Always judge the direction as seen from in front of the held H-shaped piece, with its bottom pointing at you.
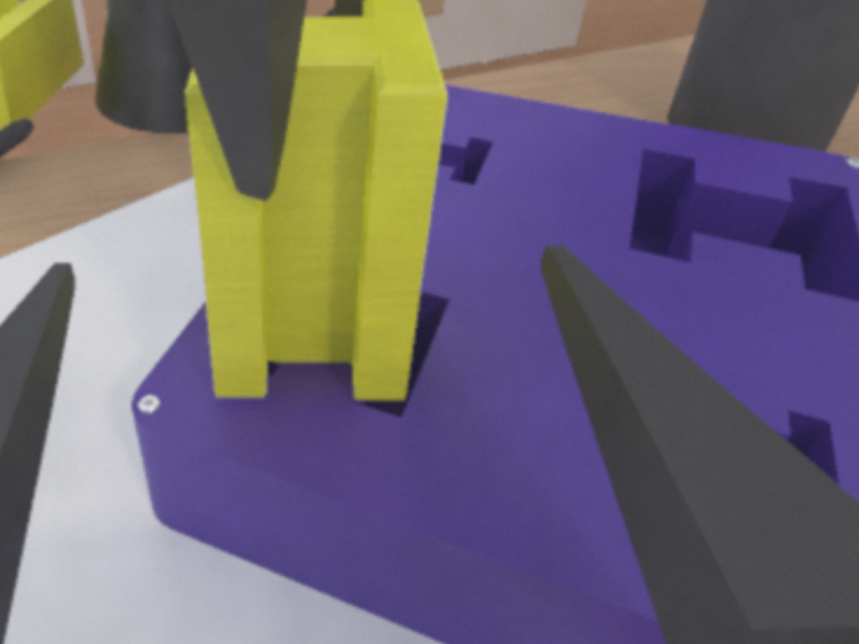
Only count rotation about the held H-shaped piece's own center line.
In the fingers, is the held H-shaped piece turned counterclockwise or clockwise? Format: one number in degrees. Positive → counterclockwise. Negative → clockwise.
-22
